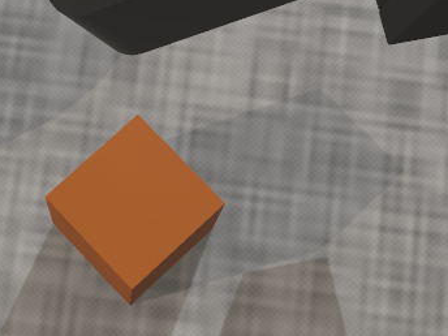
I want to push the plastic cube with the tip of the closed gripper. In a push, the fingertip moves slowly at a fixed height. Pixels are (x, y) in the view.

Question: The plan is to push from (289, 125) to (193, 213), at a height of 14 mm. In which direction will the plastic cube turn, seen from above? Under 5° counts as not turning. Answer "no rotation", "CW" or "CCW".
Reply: CW
